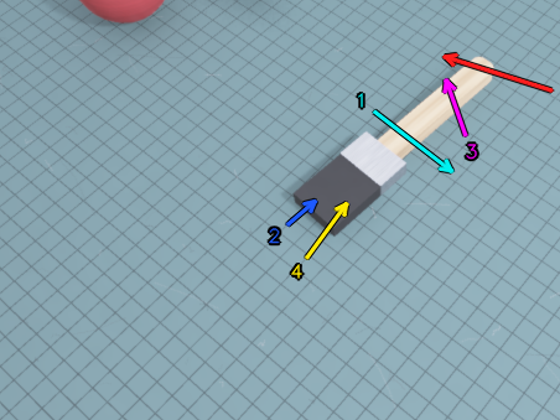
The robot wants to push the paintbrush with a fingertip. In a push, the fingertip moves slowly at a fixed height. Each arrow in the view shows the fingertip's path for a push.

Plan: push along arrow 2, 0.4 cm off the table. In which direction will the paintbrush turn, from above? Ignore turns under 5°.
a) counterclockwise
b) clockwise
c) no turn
c
